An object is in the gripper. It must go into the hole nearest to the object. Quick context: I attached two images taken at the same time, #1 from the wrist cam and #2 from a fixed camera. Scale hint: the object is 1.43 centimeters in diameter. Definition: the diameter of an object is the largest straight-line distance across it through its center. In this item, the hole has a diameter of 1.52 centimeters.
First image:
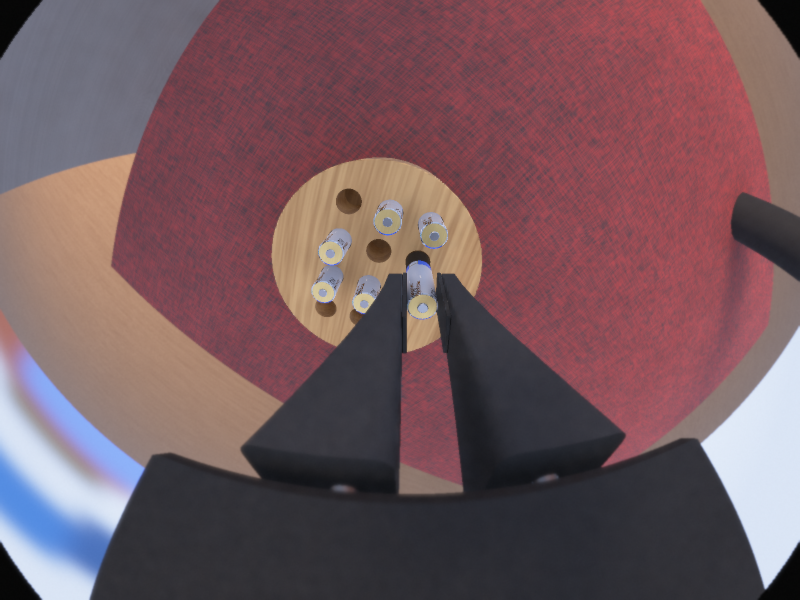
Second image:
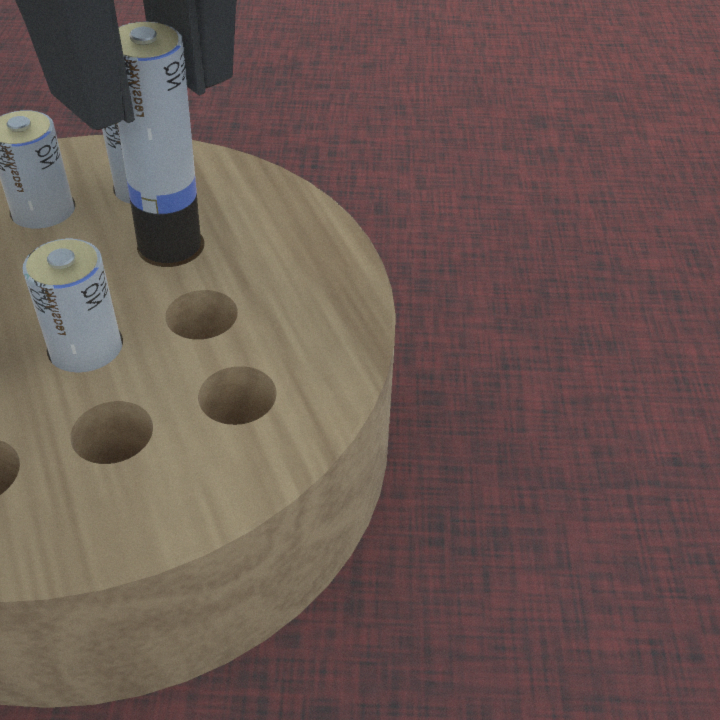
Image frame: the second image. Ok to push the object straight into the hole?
Yes. It's lined up and straight, so push it straight in.
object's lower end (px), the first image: x=417, y=261
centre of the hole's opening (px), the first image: x=417, y=262
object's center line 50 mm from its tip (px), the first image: x=422, y=307
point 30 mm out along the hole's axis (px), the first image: x=419, y=284
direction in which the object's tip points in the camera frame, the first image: [0.01, -0.52, 0.85]
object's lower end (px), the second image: x=169, y=243
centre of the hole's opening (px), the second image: x=171, y=245
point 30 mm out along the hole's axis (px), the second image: x=152, y=130
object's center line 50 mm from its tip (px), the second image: x=143, y=39
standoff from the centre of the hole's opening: 0.4 mm
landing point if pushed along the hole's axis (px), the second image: x=169, y=244
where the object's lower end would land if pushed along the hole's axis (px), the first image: x=417, y=261
